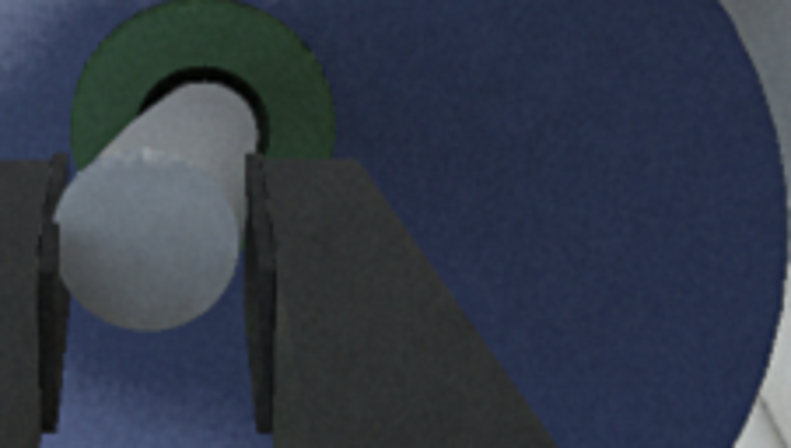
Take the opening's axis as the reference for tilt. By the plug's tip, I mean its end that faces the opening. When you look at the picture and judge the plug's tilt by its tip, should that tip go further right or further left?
The tip should go further left.
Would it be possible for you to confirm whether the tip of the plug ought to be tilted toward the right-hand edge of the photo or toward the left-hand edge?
It ought to be tilted toward the left-hand edge.
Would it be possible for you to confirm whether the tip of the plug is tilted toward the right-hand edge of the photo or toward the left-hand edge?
It is tilted toward the right-hand edge.
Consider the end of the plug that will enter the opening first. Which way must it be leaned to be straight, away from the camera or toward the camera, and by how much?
Toward the camera, 7°
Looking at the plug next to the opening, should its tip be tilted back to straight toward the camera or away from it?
Its tip should be tilted back toward the camera.
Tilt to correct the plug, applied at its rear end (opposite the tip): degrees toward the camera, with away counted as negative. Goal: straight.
-7°
